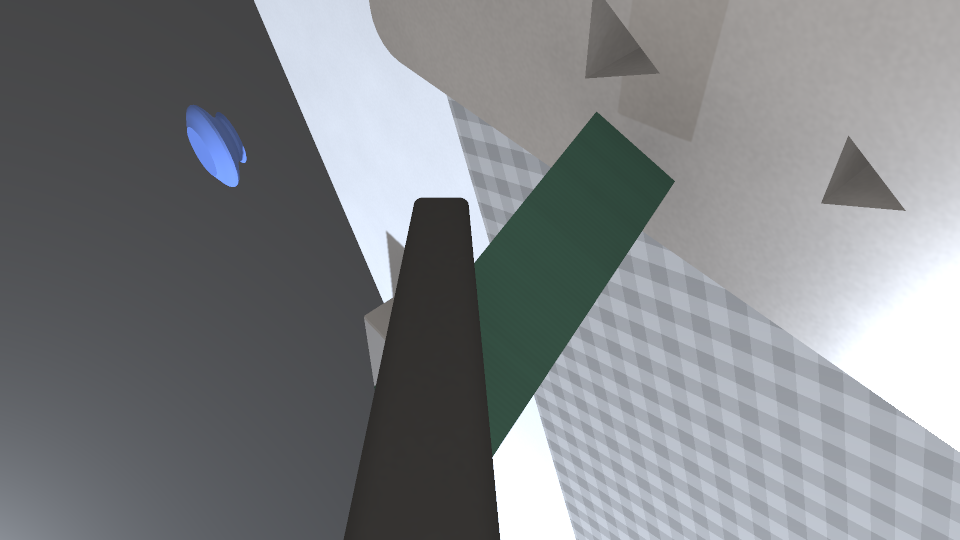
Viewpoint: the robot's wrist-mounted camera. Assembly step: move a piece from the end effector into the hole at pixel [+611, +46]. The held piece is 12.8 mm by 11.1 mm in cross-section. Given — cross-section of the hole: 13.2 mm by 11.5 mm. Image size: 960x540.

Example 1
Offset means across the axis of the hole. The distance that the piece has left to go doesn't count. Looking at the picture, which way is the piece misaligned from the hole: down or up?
Down
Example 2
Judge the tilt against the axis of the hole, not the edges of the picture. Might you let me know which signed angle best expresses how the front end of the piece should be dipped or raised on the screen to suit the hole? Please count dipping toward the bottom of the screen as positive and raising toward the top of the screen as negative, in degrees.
+14°
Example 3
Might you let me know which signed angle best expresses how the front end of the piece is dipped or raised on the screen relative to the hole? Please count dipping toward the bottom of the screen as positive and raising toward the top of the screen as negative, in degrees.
-14°
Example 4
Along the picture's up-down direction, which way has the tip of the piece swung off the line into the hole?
Upward
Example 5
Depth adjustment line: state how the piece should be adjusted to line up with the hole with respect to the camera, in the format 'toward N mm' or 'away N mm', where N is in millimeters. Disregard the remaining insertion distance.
toward 3.6 mm
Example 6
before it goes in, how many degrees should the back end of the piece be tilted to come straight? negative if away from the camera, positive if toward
-9°
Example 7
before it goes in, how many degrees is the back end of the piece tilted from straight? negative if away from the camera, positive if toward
+9°
